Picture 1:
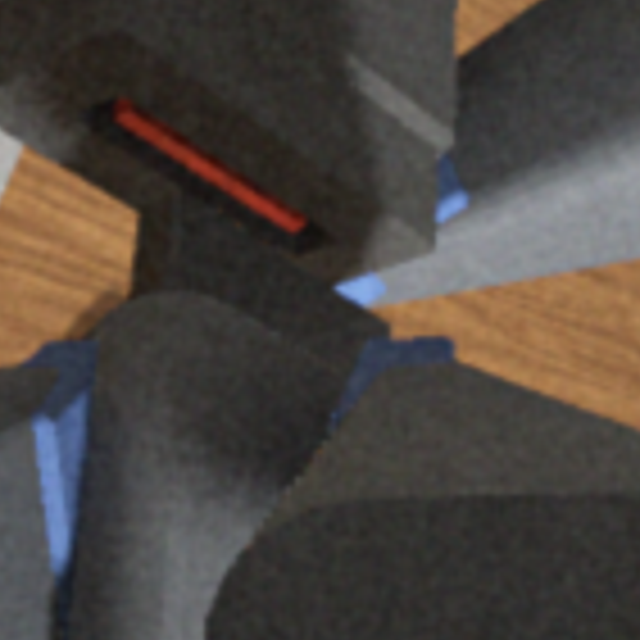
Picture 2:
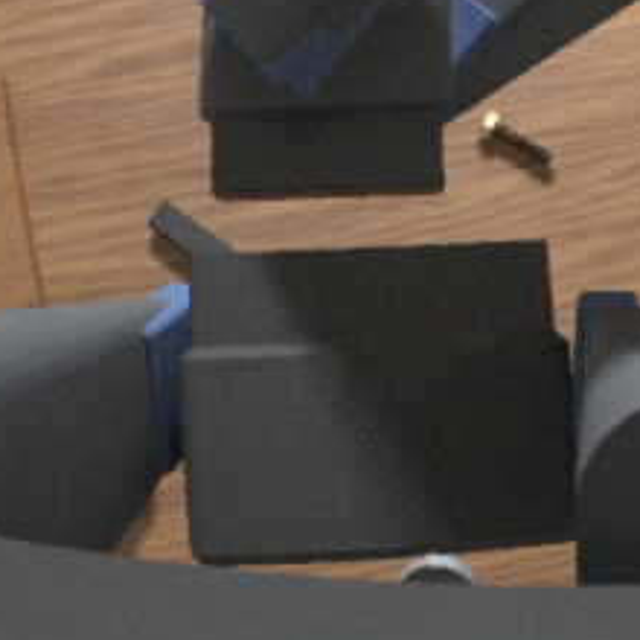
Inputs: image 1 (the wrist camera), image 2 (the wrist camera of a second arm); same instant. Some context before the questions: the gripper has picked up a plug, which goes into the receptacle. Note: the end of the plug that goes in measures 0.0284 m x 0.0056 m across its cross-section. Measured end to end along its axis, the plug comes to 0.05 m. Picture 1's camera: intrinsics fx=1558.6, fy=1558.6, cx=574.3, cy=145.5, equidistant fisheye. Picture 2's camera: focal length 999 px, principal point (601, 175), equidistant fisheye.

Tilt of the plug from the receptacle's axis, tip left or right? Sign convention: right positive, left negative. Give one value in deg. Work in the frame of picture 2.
0

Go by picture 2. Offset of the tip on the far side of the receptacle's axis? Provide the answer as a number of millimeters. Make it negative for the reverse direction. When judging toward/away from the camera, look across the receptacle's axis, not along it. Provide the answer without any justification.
-3.6

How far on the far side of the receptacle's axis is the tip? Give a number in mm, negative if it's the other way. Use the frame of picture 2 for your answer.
-3.6

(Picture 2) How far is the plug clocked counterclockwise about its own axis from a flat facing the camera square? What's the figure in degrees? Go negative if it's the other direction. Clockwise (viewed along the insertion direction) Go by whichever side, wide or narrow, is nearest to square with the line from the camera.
-3

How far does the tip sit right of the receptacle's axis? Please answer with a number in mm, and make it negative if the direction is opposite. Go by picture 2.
-4.7

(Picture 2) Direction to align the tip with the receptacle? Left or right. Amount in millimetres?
Right, 4.7 mm

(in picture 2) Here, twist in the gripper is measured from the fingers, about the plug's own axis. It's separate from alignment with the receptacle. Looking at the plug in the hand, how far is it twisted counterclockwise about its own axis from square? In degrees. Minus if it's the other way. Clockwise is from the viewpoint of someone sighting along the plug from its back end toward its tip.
+31

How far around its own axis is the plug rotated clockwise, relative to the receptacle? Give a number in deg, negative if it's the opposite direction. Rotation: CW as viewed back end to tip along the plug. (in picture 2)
+1
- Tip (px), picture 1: (271, 270)
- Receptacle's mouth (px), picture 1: (212, 182)
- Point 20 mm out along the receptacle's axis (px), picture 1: (191, 391)
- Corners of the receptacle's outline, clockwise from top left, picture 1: (69, 117), (118, 93), (343, 240), (294, 258)
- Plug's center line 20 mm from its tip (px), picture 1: (258, 488)
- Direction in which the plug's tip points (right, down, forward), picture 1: [-0.04, -0.82, 0.56]
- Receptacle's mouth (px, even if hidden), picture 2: (368, 261)
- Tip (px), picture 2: (327, 193)
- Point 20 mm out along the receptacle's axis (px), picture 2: (362, 106)
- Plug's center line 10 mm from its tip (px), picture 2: (326, 114)
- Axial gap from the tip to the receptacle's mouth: 7.8 mm
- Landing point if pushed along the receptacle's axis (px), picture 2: (330, 258)
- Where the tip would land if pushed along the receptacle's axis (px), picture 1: (278, 192)

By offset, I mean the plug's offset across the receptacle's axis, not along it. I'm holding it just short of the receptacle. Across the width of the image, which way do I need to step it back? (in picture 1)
To the left.
